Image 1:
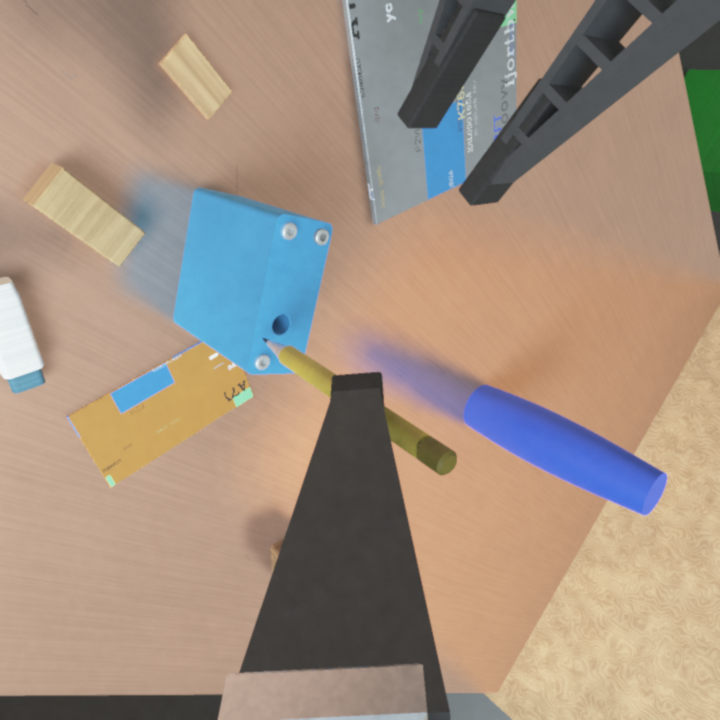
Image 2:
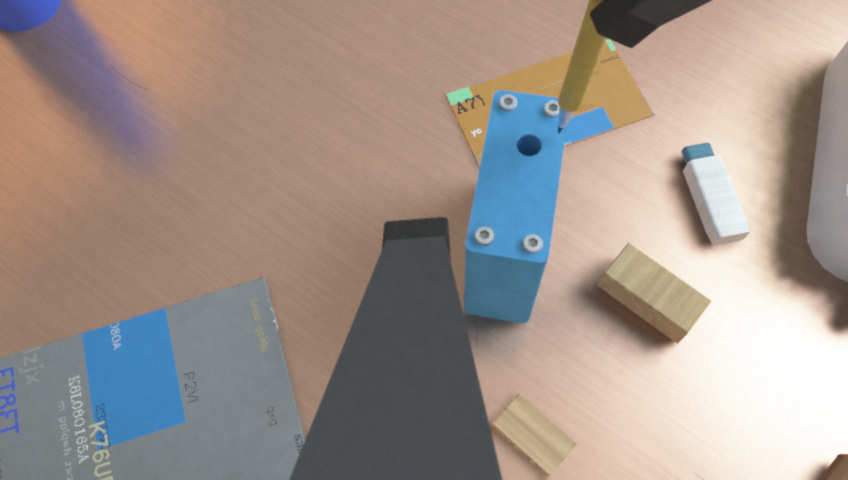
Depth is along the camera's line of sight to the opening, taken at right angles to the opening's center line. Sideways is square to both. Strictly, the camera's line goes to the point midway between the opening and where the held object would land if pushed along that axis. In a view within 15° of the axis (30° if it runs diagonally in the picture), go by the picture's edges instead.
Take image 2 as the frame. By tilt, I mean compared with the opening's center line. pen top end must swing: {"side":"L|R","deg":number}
{"side":"L","deg":3}
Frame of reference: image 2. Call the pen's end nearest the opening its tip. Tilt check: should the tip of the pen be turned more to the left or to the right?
right
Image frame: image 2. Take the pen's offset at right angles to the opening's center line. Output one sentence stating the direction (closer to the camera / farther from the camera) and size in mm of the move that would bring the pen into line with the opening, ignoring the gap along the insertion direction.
Move it 5.2 mm closer to the camera.
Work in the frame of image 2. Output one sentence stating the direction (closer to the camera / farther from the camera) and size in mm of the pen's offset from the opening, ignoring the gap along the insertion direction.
The pen is 5.2 mm farther from the camera.
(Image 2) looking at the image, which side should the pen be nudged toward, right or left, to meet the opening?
left
